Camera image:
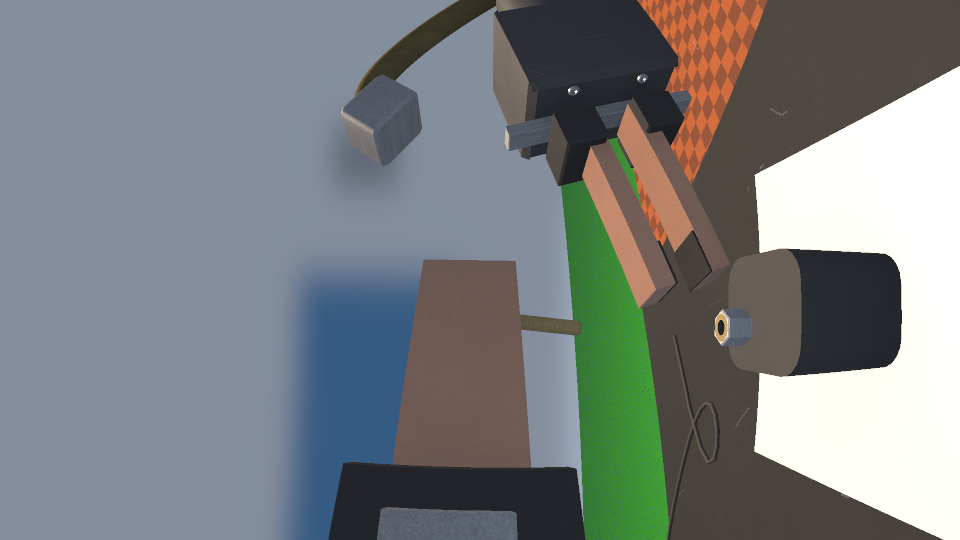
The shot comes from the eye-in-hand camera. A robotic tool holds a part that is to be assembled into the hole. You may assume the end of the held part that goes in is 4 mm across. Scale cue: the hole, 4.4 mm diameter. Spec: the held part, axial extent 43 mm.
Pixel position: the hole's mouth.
[721, 327]

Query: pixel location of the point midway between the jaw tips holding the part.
[469, 303]

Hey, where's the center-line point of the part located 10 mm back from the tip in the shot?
[544, 324]

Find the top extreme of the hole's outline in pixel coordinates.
[721, 319]

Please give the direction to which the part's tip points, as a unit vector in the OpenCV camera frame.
[0.99, 0.12, -0.03]

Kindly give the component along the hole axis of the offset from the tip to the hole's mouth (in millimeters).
41.8

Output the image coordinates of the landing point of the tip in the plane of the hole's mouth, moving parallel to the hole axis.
[721, 327]

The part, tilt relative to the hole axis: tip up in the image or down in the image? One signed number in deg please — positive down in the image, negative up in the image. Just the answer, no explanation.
6

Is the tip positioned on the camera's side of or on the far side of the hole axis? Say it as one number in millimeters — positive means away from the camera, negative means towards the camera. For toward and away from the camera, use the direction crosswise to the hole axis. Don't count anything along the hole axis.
-0.1

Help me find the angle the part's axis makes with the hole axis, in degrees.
6
